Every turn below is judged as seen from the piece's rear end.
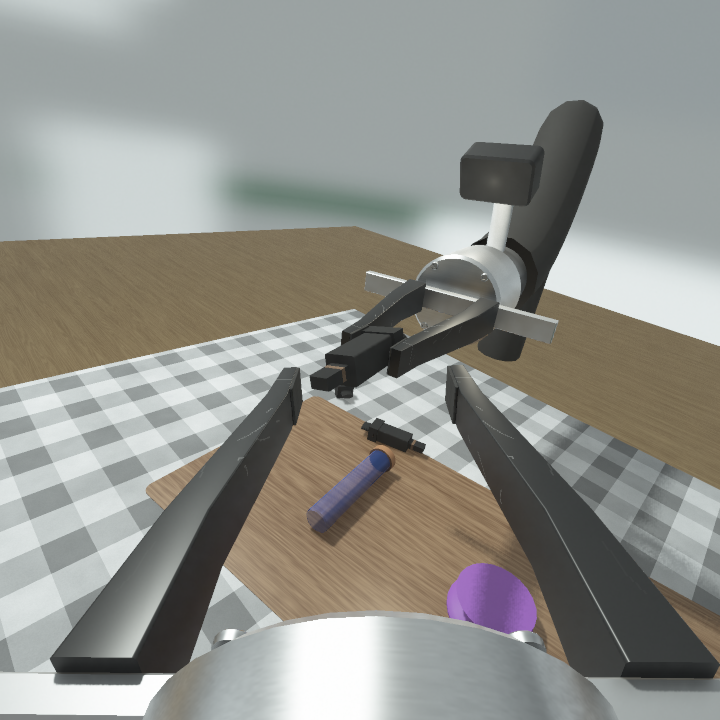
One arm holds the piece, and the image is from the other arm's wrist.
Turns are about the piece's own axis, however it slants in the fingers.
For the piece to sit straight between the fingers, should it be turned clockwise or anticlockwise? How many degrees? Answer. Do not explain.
14 degrees anticlockwise
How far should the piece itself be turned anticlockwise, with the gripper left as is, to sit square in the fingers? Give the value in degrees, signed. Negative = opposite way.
14
